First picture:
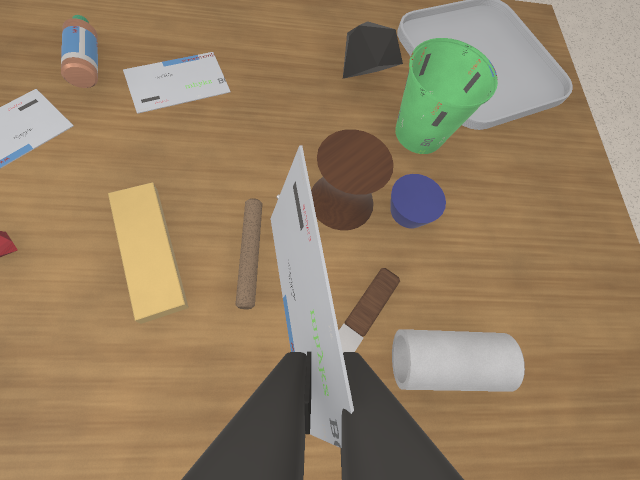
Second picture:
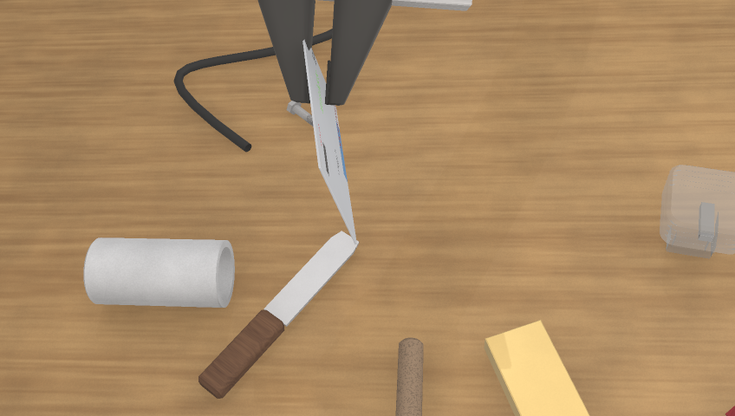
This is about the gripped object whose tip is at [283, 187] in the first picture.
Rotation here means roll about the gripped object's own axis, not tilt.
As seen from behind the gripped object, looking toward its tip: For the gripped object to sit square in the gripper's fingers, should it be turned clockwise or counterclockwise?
counterclockwise

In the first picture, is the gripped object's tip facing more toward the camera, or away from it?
away

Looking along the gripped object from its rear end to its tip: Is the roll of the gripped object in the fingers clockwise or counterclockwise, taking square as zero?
clockwise

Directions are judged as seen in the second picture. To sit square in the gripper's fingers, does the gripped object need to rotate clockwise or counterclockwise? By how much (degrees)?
17.3° clockwise
